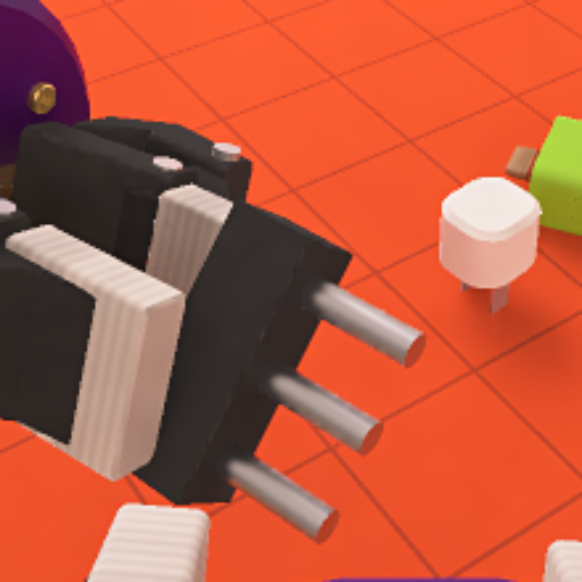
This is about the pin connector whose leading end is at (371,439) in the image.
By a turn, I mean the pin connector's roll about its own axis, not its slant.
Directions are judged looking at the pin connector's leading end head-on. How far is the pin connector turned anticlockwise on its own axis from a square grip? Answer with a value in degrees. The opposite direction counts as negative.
-22
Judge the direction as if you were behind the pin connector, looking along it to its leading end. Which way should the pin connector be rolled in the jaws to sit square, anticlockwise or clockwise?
clockwise
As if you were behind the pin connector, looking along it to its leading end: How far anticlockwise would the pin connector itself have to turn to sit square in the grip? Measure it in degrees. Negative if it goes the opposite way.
-22
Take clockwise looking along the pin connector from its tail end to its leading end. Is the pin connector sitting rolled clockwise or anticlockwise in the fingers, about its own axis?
anticlockwise
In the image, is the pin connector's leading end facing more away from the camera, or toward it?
toward
